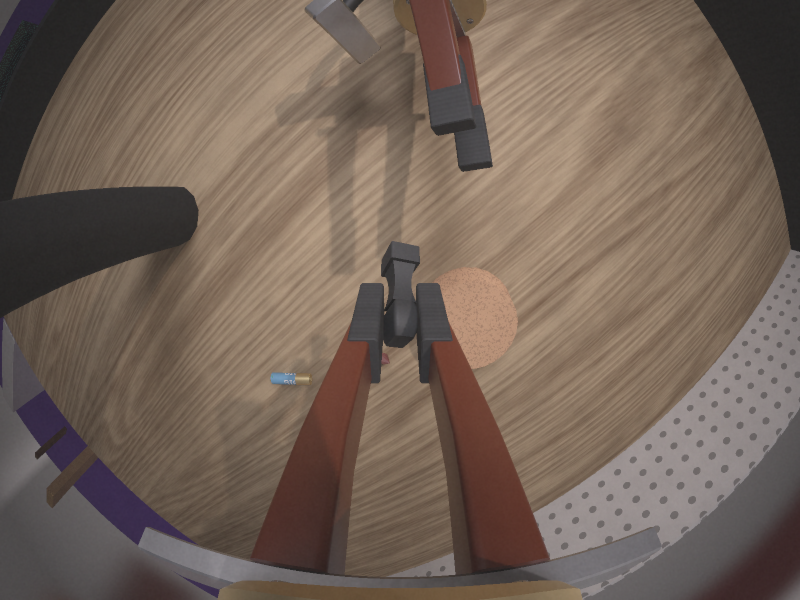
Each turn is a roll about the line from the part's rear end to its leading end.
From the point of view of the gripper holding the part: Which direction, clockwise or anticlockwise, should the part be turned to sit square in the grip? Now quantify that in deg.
Anticlockwise, 19°

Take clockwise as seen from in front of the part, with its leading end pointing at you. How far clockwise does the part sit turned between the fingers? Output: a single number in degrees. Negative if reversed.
-19
